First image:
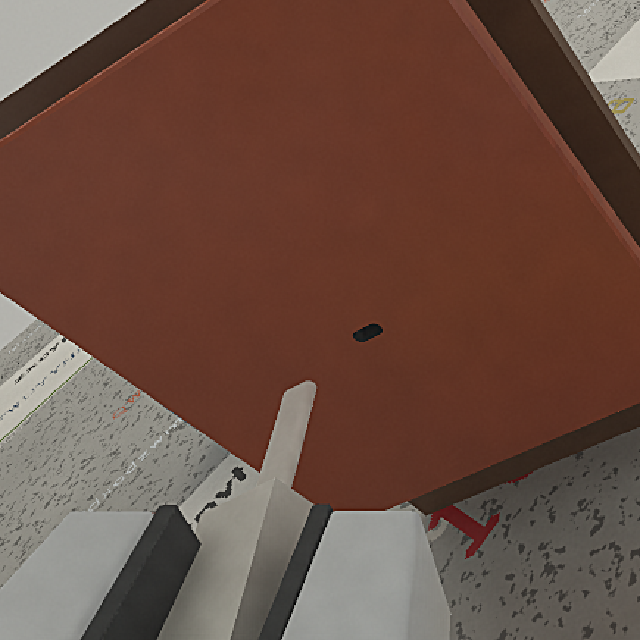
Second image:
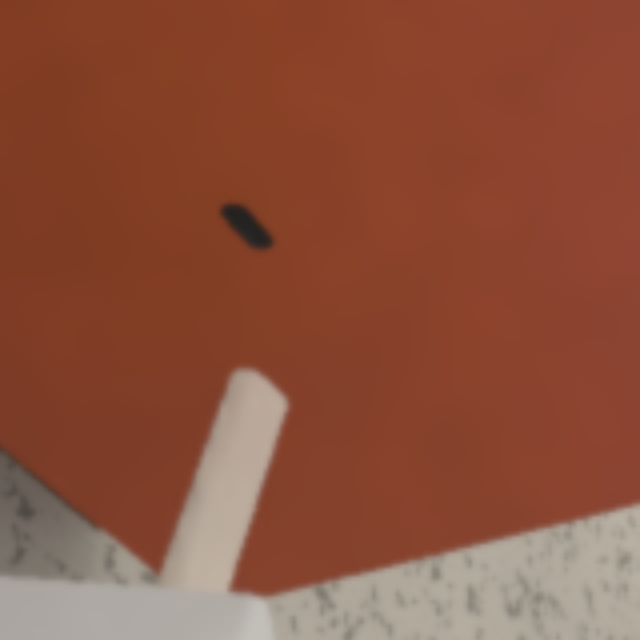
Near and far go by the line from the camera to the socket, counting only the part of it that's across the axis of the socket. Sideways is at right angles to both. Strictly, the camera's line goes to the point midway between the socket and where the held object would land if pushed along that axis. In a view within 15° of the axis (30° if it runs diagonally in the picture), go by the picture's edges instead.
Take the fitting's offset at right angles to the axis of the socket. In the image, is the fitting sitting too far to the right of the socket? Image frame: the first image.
No

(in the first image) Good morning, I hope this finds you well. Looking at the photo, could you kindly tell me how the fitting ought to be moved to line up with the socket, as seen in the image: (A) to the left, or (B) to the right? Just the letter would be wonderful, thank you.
B

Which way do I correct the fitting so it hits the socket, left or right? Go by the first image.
right

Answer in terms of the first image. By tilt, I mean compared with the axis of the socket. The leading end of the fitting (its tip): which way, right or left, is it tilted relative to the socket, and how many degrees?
Left, 4.5°

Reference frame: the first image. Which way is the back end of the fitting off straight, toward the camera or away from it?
Toward the camera, by 2.6°.

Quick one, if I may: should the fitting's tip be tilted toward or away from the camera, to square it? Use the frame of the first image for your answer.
Toward

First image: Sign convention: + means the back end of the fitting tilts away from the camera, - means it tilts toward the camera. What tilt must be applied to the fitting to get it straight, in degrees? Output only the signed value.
+2.6

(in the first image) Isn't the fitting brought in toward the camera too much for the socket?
Yes

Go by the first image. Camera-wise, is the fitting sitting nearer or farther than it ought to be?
nearer
